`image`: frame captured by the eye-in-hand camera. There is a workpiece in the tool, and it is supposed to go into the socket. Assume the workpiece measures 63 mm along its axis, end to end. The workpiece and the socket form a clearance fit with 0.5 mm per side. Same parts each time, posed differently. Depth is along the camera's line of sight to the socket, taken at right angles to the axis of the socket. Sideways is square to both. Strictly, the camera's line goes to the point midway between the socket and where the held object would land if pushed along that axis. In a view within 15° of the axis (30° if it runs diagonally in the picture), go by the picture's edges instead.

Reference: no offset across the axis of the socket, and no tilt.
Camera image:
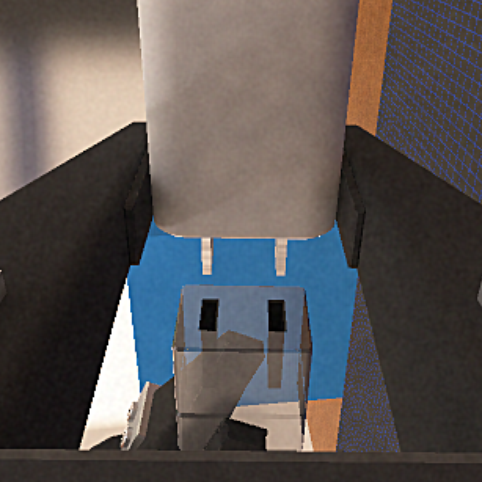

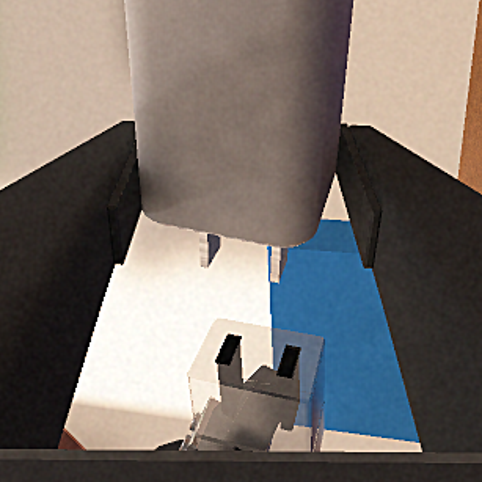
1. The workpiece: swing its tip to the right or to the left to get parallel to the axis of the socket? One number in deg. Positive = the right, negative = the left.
4
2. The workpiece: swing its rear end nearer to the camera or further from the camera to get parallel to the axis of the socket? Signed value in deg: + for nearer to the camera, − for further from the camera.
-2
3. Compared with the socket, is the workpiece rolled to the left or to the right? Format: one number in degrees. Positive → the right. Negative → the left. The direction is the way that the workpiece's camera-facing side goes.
0
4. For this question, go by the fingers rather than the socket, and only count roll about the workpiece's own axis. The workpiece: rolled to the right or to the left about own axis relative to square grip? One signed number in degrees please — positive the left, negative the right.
17

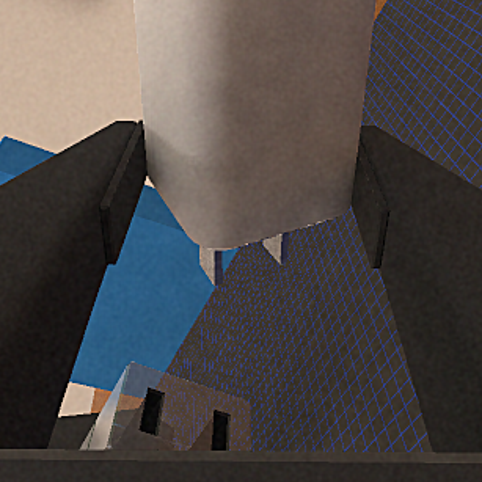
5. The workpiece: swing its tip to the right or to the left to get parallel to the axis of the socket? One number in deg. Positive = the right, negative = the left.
-24
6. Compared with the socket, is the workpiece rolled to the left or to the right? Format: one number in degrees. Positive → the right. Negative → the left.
27
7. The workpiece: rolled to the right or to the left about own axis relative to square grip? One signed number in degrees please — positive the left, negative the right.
-27

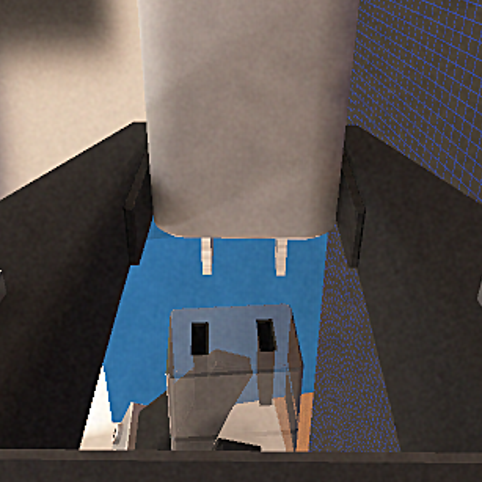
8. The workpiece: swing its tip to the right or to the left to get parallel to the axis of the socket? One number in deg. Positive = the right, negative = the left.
0
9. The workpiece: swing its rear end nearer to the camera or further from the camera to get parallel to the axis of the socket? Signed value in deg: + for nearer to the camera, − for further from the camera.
0
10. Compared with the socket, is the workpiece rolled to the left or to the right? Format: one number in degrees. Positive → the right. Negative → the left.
-5
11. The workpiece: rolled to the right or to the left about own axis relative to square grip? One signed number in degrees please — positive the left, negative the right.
0

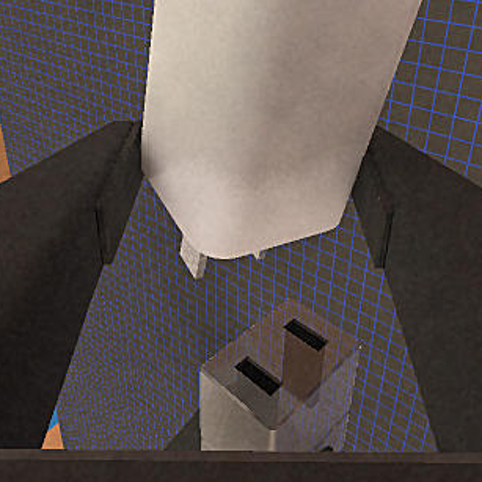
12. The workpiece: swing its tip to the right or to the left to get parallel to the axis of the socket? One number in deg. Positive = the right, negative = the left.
9
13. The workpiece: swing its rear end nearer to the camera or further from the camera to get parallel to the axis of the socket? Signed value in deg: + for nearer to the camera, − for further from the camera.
-7
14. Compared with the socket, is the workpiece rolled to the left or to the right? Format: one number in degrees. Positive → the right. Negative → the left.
-15
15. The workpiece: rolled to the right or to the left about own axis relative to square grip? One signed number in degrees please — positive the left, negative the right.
-31

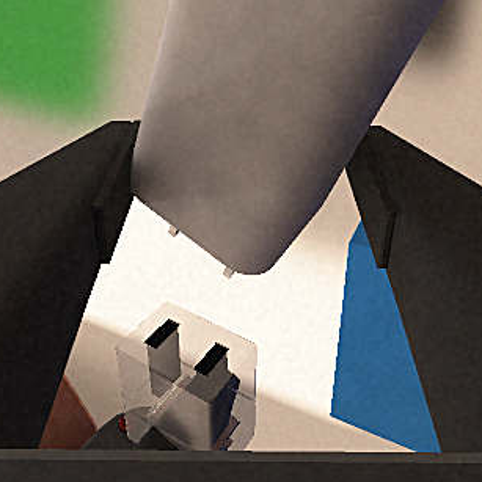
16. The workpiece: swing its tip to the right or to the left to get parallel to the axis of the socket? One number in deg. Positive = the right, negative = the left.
15
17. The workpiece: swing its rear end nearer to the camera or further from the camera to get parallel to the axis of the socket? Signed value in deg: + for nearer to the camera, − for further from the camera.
-16
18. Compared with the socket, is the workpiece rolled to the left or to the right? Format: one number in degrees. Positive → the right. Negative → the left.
1
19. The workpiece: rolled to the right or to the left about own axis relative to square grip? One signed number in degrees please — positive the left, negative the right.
32

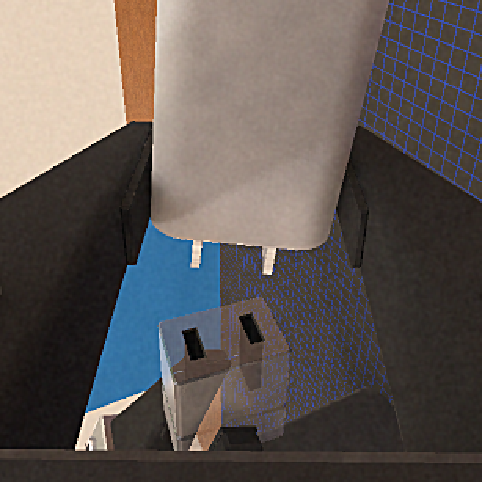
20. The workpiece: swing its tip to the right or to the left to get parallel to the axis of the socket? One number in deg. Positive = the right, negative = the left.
5
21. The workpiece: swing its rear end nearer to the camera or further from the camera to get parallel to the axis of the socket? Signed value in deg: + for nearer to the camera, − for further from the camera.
-3
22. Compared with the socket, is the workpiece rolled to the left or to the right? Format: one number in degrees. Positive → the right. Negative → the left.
-20
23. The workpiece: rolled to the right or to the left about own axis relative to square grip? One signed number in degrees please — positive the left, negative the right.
0

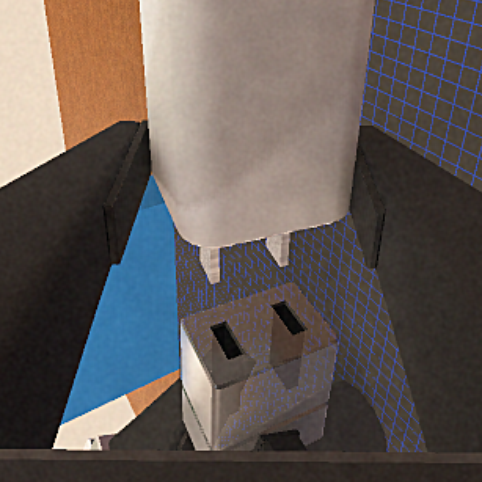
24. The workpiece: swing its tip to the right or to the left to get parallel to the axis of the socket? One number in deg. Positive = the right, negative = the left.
-1
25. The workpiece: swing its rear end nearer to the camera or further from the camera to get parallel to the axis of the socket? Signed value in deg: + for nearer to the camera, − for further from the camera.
1
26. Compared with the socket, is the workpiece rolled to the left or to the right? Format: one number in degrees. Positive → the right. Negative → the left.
-6
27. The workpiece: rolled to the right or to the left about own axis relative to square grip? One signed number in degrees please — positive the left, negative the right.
-21
